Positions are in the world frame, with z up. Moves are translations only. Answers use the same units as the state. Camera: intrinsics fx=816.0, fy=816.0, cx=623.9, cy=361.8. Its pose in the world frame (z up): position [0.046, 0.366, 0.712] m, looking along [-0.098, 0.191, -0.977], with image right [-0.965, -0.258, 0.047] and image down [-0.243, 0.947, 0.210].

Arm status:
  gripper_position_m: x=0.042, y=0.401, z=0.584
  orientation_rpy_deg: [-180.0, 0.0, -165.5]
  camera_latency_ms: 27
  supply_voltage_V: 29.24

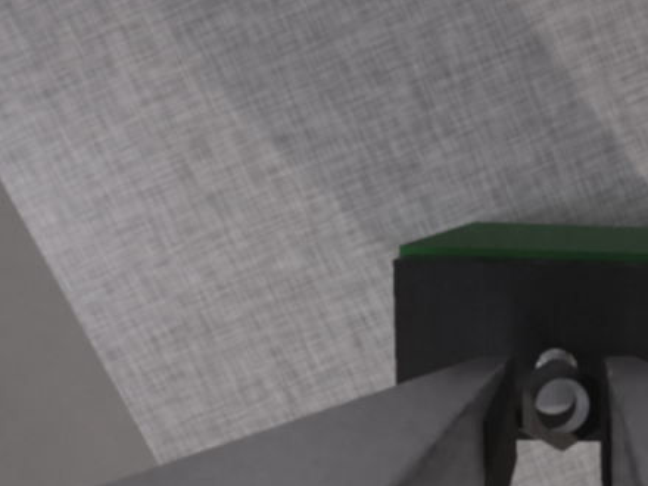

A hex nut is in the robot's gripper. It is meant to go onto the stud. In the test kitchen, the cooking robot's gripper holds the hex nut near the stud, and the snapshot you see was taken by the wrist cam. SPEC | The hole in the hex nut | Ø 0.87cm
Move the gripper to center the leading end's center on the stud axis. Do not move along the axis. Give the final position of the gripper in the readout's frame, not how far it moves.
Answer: x=0.042, y=0.400, z=0.584
